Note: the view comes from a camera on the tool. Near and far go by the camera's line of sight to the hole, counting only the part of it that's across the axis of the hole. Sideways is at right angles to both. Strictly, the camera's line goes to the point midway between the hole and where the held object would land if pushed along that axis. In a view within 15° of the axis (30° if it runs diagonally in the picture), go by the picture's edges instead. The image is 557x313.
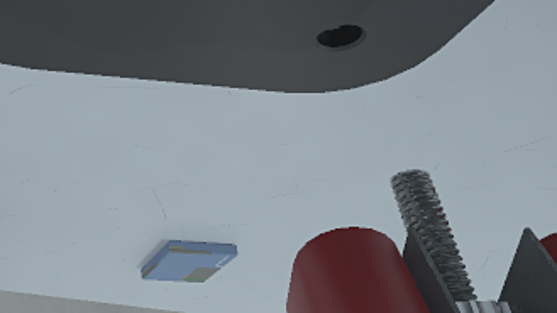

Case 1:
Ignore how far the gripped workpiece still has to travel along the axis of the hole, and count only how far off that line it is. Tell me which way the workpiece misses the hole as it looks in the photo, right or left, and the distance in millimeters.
Right, 3.5 millimeters
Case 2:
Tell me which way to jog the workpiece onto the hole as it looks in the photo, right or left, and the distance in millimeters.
Left, 3.5 millimeters
